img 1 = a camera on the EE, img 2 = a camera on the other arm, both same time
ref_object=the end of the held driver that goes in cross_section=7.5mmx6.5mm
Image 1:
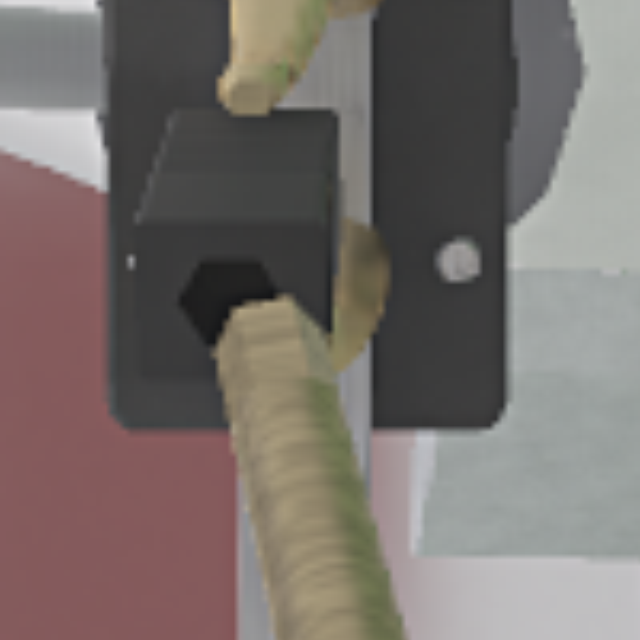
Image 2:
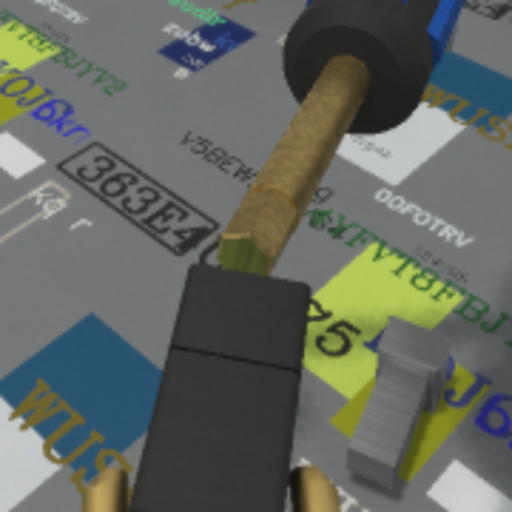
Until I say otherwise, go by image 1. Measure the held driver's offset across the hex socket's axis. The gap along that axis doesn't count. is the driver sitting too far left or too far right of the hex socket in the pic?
too far right
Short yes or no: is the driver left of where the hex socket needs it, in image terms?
No
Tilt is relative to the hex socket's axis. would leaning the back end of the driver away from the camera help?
no
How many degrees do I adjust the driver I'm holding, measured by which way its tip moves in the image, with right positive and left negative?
13°
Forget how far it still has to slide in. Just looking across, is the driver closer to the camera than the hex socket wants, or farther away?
closer
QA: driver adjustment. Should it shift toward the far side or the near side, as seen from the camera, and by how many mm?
Far side, 2.5 mm
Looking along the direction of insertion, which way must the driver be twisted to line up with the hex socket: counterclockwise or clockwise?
clockwise
